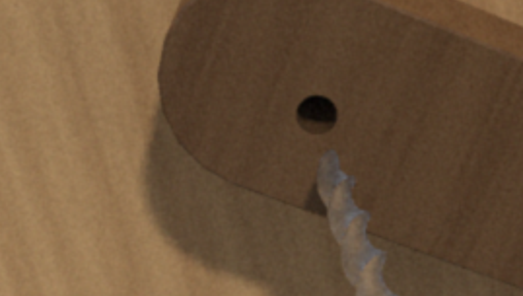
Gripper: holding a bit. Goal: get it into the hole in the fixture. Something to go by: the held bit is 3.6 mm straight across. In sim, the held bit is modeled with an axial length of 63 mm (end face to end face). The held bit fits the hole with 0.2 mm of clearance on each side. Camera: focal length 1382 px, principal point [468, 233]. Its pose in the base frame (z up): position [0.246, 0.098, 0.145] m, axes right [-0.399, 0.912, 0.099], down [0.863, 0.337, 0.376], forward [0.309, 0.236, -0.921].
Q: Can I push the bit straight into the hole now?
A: No. Tilt the bit's tail end 6° left, pivoting on its leading end. Shift the bit 1 mm left and 4 mm towards the camera. Then push it straight in.
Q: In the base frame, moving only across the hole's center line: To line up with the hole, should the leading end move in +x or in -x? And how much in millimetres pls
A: 3 mm -x
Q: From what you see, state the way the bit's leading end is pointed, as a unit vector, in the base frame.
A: [0.05, -0.10, -0.99]
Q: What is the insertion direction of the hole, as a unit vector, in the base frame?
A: [0.00, 0.00, -1.00]
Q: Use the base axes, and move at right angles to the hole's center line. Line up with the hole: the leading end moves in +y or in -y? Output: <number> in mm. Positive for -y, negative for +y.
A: 3
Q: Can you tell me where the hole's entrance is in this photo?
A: [316, 114]
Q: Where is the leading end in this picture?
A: [330, 167]
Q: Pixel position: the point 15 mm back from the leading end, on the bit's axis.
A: [351, 223]
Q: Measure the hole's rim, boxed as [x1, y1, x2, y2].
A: [296, 94, 337, 134]
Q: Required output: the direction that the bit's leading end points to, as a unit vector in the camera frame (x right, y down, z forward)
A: [-0.21, -0.36, 0.91]
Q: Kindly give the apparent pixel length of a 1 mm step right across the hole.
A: 10.5
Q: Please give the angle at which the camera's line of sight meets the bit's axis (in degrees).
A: 20
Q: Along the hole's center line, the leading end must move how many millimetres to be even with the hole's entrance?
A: 4 mm
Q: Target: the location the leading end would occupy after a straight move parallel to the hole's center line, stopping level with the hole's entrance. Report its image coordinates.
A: [330, 152]
